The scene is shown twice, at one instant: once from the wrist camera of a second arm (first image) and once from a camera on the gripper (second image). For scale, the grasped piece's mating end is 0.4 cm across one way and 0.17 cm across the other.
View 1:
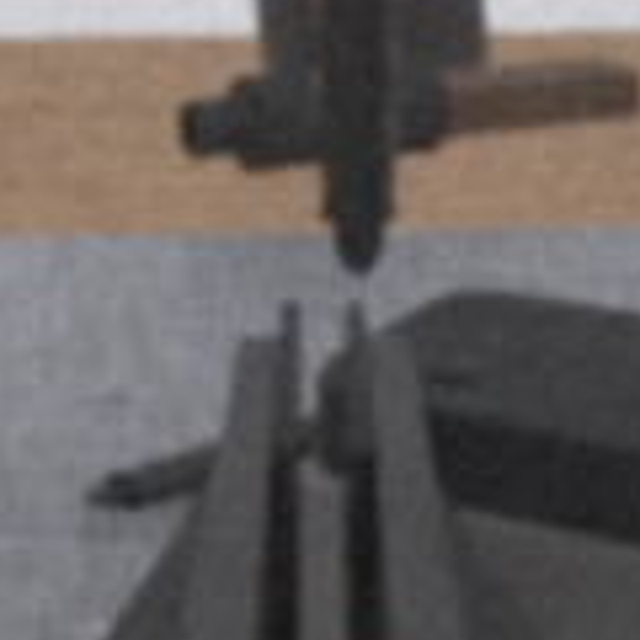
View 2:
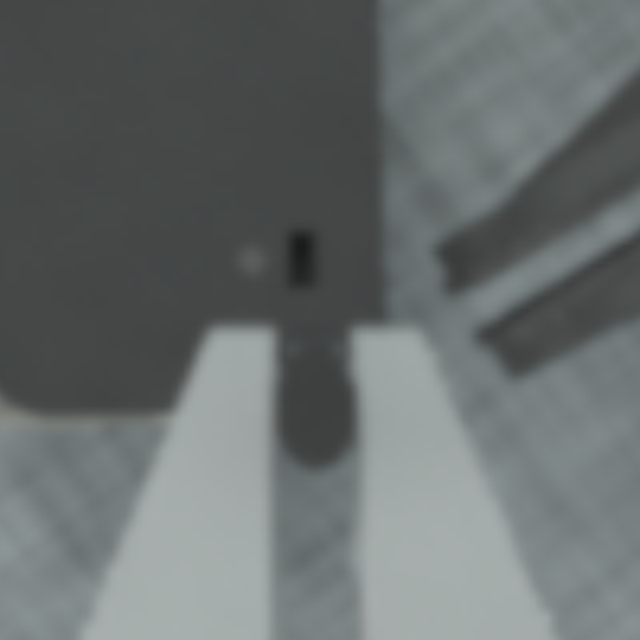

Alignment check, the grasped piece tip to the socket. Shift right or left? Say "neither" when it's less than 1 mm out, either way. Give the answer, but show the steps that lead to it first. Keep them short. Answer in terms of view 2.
Tip at (315, 368), socket at (302, 260)
Gap along the axis ≈ 7.8 mm
Pushed straight in, it lands at (310, 369)
Its miss has a component of 8.1 px right
Scale that way ≈ 13.02 px/mm
Offset = 8.1 / 13.02 = 0.6 mm
Final answer: neither

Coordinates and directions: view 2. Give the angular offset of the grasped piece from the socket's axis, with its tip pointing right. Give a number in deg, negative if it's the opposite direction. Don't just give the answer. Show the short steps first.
Tip at (315, 368)
50 mm back along its center line: (315, 402)
If it were straight, that would be at (355, 362)
The difference has a component of 40.2 px left
At about 18.32 px/mm, that's 40.2 / 18.32 = 2.2 mm
Its top leans asin(2.2 / 50) = 3° that way, so its tip points right
Final answer: 3

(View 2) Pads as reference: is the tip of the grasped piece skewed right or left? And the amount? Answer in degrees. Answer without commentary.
0 deg

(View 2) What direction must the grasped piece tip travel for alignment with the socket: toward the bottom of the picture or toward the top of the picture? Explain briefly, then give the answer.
Tip at (315, 368), socket at (302, 260)
Gap along the axis ≈ 7.8 mm
Pushed straight in, it lands at (310, 369)
Its miss has a component of 109.5 px toward the bottom of the picture
Scale that way ≈ 13.08 px/mm
Offset = 109.5 / 13.08 = 8.4 mm
Final answer: up

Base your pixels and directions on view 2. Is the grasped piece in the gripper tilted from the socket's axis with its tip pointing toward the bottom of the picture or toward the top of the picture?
up

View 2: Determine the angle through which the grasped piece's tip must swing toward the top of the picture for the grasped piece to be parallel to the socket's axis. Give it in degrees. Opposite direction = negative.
-2

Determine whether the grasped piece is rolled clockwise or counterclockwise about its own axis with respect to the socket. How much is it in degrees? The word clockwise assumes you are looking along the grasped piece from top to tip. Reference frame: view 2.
Hard to tell from this view: somewhere between 23 deg clockwise and 6 deg counterclockwise. A closer look or another angle would help.
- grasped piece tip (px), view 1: (359, 274)
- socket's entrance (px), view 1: (449, 379)
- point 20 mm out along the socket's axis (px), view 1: (456, 139)
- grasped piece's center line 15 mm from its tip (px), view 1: (358, 92)
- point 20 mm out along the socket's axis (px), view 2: (313, 245)
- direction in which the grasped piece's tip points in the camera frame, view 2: [-0.02, -0.11, 0.99]
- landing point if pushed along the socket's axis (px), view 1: (358, 363)

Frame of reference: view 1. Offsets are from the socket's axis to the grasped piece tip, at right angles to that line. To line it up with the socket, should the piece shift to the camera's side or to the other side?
the camera's side

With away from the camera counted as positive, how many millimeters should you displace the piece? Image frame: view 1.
-3.5 mm

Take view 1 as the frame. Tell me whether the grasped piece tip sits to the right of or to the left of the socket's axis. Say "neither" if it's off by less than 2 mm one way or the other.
left

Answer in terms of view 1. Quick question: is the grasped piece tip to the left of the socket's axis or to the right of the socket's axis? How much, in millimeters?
7.6 mm left
